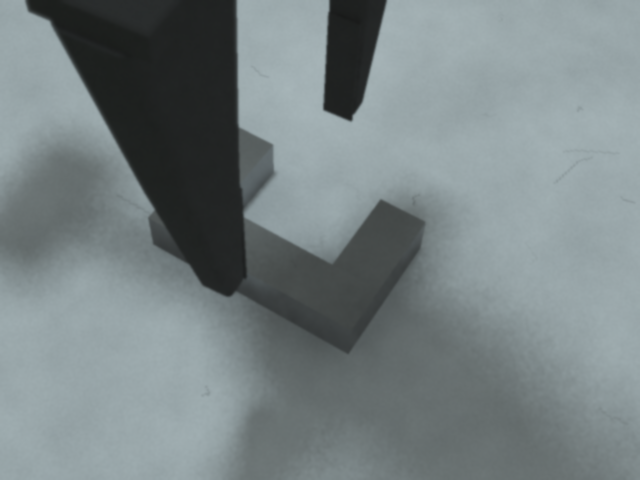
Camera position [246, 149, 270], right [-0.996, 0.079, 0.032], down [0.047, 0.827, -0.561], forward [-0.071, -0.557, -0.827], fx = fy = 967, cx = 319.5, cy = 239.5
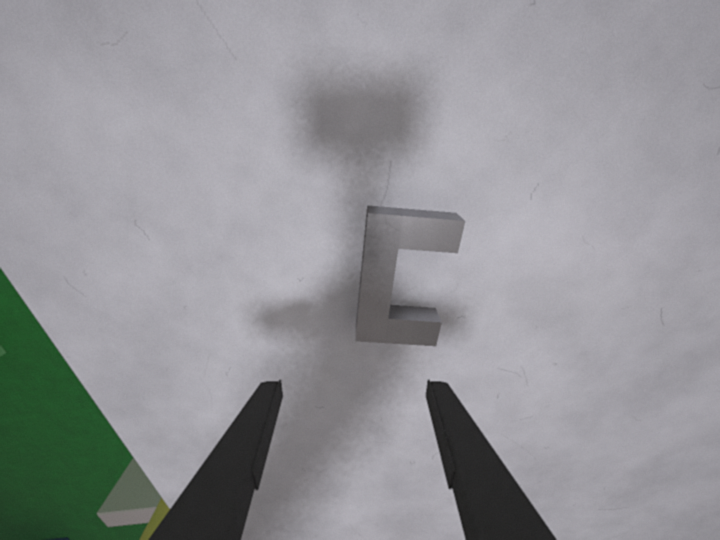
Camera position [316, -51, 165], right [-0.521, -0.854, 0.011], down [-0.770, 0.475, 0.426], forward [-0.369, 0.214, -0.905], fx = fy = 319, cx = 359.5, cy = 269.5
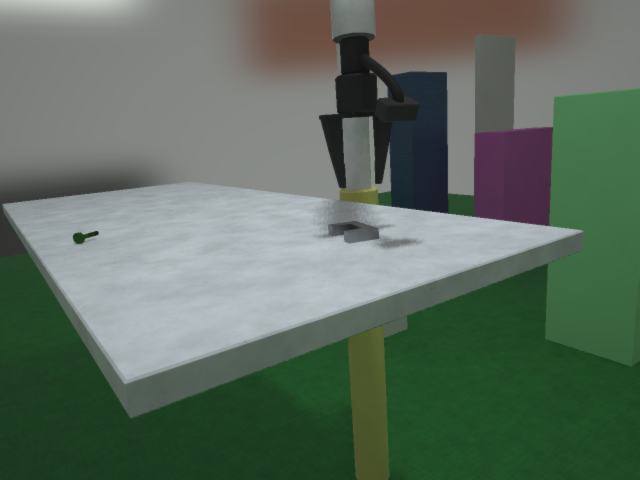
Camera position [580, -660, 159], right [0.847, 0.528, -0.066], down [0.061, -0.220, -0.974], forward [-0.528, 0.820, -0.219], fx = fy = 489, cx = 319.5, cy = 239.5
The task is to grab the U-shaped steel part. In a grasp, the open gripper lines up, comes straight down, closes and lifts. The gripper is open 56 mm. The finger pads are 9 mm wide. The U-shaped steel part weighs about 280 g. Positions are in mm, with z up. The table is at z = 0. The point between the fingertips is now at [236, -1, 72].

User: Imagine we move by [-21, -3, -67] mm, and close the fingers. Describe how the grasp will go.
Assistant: A finger hits the U-shaped steel part on the way in.

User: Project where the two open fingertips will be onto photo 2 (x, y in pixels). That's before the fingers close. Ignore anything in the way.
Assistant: [331, 322] and [424, 323]

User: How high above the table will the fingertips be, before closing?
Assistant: 5 mm
